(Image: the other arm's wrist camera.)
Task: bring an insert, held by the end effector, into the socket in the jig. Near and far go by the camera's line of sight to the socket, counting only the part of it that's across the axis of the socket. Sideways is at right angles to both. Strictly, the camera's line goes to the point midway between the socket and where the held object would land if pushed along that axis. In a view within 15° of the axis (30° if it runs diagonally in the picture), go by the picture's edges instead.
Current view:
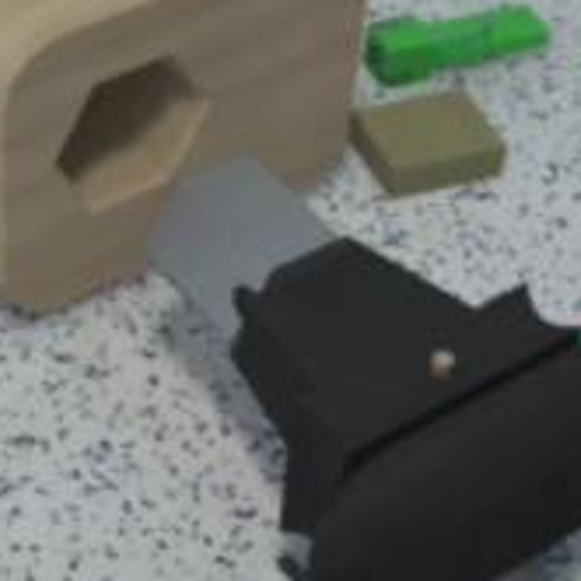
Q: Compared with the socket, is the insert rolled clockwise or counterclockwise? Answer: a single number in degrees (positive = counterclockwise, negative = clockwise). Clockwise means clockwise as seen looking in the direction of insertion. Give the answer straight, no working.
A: 0.0
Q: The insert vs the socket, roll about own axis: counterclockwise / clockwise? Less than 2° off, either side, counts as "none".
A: none
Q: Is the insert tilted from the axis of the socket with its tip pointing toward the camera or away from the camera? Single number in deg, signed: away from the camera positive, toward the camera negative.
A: 2.1
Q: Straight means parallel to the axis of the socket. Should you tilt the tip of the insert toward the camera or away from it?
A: toward
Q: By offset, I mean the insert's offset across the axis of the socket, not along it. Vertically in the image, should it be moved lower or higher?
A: Higher
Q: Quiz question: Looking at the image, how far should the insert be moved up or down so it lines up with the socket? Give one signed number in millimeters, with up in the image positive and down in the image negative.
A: +1.3 mm
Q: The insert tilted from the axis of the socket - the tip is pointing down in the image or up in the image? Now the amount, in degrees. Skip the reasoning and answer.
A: Down, 0.3°
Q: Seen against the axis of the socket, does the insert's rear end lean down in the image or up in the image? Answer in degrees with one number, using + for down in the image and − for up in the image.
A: -0.3
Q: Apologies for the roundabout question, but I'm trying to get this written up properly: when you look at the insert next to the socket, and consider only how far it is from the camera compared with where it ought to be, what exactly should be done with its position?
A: Move it closer to the camera
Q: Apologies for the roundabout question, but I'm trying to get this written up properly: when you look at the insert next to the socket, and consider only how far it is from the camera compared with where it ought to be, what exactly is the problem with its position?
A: It's too far from the camera
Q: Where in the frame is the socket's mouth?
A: (133, 134)
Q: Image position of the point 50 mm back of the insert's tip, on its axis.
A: (435, 435)
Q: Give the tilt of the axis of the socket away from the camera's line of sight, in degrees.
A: 52.3°
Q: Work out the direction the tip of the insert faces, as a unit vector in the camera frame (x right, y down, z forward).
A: [-0.55, -0.52, 0.65]
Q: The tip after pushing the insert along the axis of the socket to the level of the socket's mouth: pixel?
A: (132, 145)
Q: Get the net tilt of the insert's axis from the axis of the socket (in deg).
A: 2.2°
